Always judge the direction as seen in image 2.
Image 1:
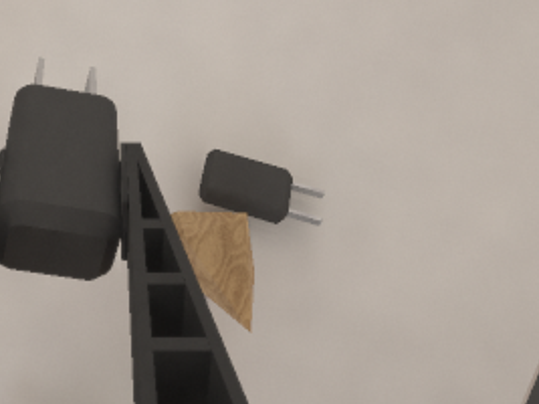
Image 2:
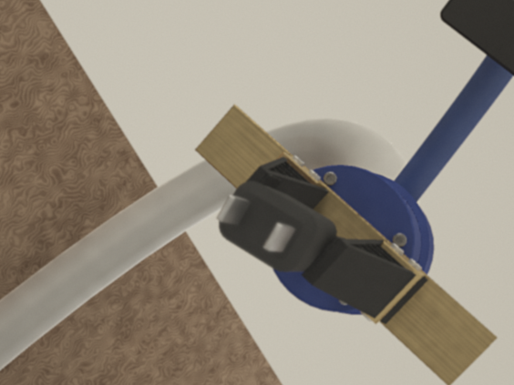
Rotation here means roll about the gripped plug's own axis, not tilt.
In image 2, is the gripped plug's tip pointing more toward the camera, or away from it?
Toward

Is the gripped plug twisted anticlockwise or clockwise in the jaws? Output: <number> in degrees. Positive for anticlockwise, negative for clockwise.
+12
